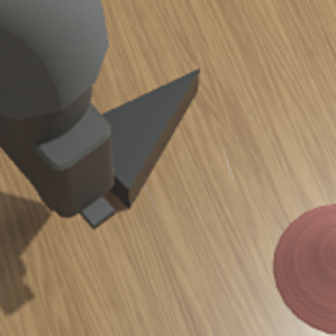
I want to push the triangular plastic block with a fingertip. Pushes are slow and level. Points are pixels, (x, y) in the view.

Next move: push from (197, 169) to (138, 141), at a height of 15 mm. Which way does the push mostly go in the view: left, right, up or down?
left

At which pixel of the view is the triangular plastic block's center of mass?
(132, 139)

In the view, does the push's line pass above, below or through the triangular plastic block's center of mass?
Through it

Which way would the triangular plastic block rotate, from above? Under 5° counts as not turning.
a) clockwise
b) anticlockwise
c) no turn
c
